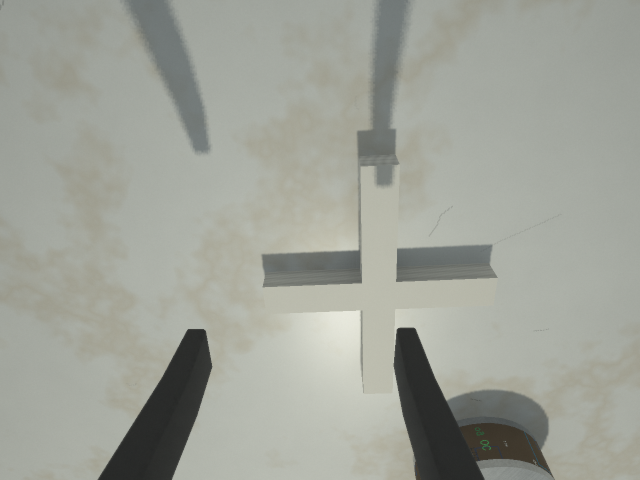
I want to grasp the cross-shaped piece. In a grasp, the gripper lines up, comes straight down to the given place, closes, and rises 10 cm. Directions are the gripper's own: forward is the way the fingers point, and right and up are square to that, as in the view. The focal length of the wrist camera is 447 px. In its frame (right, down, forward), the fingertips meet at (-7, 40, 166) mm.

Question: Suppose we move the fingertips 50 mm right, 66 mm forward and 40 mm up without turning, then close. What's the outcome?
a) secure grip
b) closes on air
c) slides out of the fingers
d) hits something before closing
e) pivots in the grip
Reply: a

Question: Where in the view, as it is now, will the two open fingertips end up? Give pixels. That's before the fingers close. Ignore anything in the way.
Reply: (339, 182) and (491, 180)

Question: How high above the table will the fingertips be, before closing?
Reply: 7 mm
